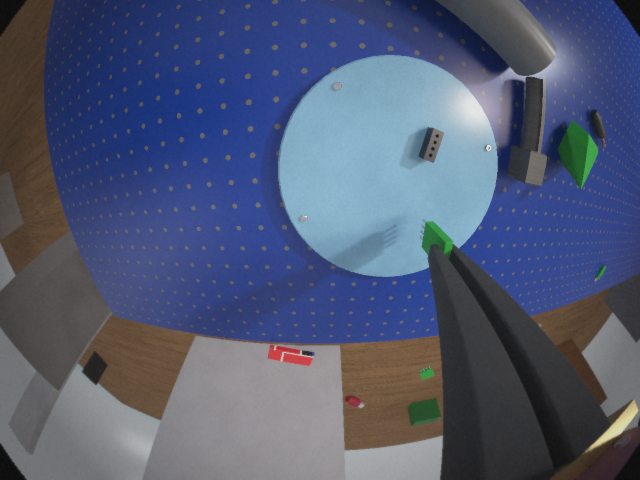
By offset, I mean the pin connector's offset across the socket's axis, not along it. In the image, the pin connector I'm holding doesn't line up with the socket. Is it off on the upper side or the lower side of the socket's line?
lower

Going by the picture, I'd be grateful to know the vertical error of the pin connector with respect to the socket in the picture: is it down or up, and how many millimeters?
Down, 45 mm

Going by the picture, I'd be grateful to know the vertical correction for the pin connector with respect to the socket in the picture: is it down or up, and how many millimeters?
Up, 45 mm

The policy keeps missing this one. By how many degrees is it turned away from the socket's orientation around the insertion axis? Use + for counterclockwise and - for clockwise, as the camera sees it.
18°

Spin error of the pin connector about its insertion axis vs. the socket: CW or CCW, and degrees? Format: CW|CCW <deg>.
CCW 18

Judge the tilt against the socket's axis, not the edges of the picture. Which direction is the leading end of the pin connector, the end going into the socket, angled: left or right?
left

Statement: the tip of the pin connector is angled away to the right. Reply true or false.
false
